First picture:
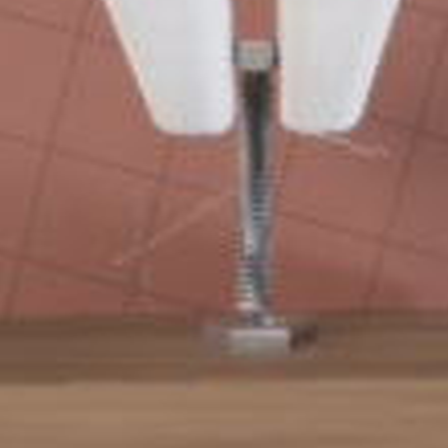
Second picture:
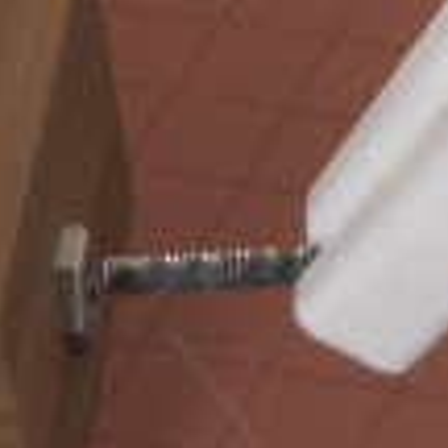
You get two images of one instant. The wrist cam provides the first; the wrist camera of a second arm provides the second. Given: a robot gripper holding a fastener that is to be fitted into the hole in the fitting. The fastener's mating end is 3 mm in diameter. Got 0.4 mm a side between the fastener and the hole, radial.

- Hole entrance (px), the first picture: (259, 320)
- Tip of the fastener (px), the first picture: (253, 307)
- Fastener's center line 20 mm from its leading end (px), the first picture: (255, 66)
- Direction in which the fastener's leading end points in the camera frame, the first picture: [-0.01, 0.98, 0.20]
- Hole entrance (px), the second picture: (91, 291)
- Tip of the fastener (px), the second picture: (108, 277)
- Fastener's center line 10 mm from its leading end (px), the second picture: (240, 270)
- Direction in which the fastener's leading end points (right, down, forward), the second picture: [-0.98, 0.04, 0.18]
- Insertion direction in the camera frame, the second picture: [-0.99, 0.02, 0.12]
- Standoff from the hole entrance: 1.4 mm
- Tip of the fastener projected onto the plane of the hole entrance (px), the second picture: (90, 277)
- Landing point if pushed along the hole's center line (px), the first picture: (253, 323)

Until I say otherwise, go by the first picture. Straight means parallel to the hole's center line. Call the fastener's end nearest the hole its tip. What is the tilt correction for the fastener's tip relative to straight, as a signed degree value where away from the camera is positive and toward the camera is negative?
-3°

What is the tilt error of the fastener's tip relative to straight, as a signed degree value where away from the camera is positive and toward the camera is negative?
+3°

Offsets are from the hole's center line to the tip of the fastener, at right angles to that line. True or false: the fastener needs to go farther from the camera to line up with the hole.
True

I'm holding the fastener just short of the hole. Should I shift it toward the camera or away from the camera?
I should shift it away from the camera.
